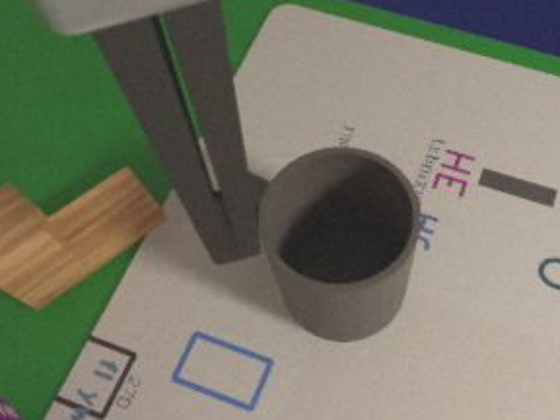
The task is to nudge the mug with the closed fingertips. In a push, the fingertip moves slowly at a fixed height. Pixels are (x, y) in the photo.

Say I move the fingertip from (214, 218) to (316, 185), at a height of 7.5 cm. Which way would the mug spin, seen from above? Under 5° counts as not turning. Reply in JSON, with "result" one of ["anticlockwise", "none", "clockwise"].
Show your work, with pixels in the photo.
In the photo, it goes mostly right.
The center of mass is at (332, 252). Projected to the push's height, it's at (328, 214).
The push's line passes above the center of mass.
Pushing right, above the center of mass, turns it clockwise.
Answer: {"result": "clockwise"}
